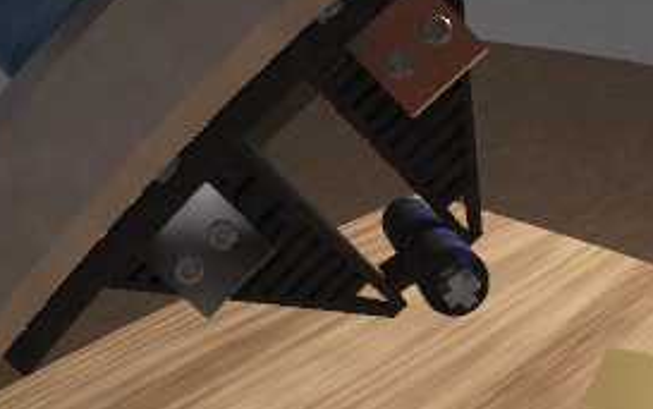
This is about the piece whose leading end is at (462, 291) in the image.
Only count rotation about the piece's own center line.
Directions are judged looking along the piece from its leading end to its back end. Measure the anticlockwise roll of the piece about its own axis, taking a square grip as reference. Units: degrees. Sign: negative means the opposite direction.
-9.2
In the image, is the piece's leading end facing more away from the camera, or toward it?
Toward
